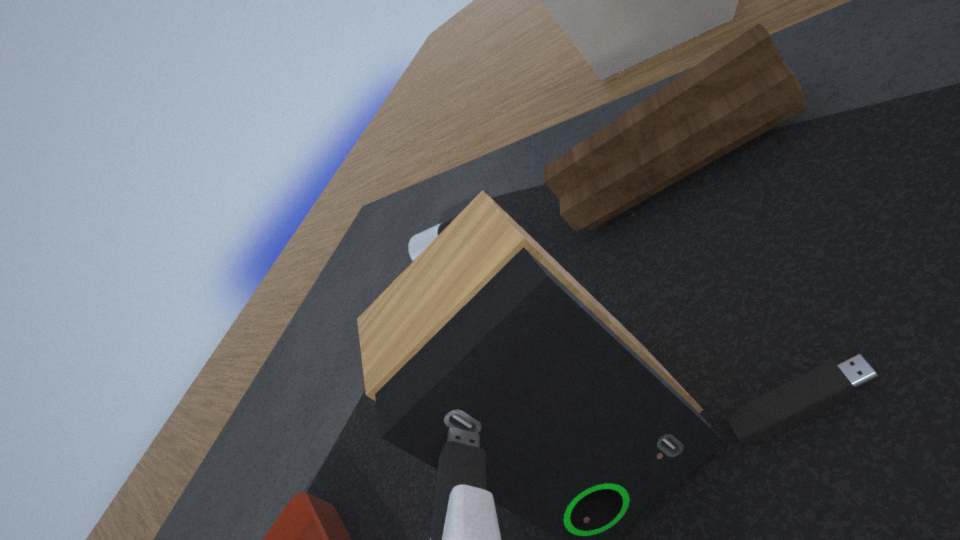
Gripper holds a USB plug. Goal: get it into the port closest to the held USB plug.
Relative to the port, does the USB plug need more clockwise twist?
Yes.

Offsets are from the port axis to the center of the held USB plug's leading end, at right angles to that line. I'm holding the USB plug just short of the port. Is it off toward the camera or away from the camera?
It's off away from the camera.

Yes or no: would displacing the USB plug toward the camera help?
Yes

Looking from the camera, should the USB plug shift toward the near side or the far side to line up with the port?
Near side

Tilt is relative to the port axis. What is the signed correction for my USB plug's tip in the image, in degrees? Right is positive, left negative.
-16°
